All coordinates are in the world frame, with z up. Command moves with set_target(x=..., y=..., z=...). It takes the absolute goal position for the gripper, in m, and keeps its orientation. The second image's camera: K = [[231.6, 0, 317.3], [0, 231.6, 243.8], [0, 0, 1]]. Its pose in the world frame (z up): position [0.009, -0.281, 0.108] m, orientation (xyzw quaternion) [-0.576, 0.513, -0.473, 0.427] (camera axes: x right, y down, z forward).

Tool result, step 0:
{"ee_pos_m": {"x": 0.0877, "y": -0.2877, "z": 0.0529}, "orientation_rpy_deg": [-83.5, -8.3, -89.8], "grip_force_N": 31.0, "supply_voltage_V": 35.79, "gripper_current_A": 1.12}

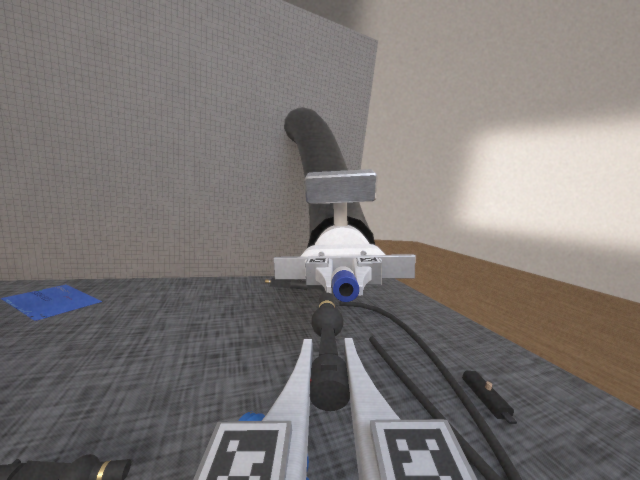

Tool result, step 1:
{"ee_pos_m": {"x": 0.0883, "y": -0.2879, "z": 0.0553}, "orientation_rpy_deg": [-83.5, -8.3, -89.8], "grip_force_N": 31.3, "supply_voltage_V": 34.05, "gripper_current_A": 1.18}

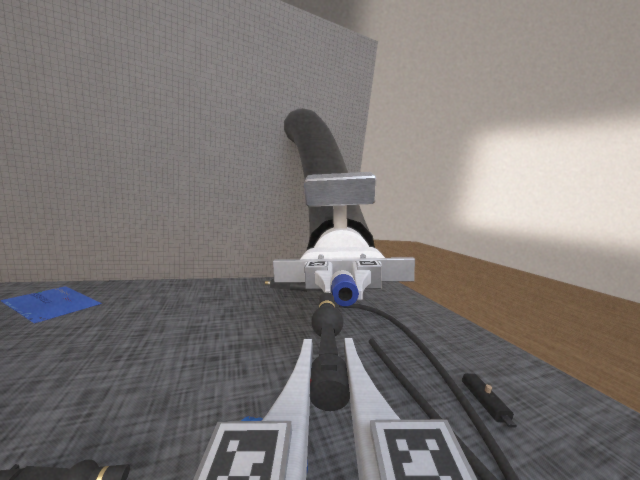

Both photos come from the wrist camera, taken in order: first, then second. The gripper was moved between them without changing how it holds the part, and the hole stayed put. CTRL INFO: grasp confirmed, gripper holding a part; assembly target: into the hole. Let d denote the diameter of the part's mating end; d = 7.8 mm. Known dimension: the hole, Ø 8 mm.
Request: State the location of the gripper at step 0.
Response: {"x": 0.0877, "y": -0.2877, "z": 0.0529}

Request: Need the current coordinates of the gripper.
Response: {"x": 0.0883, "y": -0.2879, "z": 0.0553}

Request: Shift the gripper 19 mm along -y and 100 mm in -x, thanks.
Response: set_target(x=-0.0117, y=-0.3069, z=0.0553)

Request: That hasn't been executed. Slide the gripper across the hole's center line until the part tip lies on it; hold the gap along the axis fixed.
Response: set_target(x=0.0883, y=-0.2984, z=0.0559)
